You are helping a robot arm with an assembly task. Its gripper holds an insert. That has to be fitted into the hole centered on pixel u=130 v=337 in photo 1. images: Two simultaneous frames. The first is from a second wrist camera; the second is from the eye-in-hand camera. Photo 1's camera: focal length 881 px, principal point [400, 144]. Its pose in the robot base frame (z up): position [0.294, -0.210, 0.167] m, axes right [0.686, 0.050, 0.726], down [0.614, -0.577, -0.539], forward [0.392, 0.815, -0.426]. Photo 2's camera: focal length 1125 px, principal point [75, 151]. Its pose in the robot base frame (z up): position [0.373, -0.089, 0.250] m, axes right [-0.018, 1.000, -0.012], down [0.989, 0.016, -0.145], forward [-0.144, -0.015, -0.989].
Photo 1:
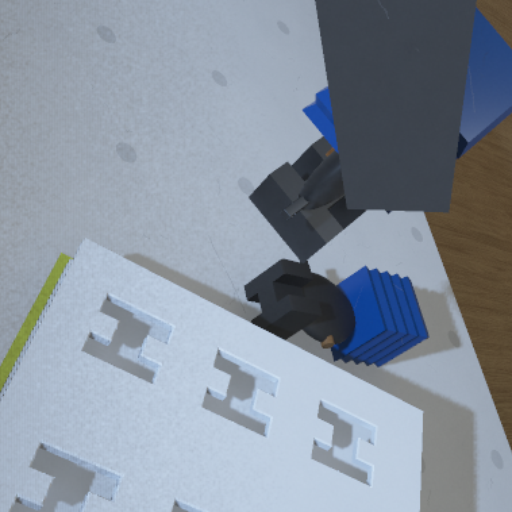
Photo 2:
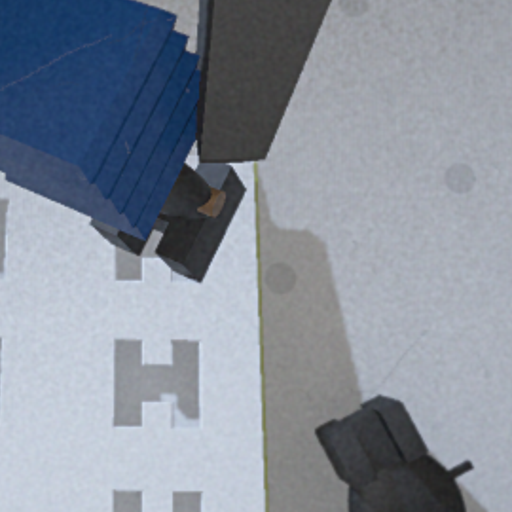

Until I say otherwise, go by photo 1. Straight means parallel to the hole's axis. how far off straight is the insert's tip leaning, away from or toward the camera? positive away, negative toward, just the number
+20°

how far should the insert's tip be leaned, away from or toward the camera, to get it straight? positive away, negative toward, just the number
-20°

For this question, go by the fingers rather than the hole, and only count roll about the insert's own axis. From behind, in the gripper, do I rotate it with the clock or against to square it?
against

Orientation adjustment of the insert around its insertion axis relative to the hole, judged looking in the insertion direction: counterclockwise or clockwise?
counterclockwise

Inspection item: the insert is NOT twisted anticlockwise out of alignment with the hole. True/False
True
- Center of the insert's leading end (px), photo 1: [302, 209]
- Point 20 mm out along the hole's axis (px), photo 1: [171, 287]
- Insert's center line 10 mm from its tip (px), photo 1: [323, 189]
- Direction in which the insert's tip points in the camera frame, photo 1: [-0.49, 0.44, 0.75]
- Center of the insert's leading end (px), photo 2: [179, 219]
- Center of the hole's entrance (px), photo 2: [157, 240]
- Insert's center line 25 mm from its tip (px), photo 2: [132, 163]
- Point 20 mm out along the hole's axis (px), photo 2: [163, 214]
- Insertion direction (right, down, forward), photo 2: [0.01, 0.32, 0.95]
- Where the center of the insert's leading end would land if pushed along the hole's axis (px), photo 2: [158, 291]
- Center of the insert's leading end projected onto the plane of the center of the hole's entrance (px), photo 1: [173, 357]
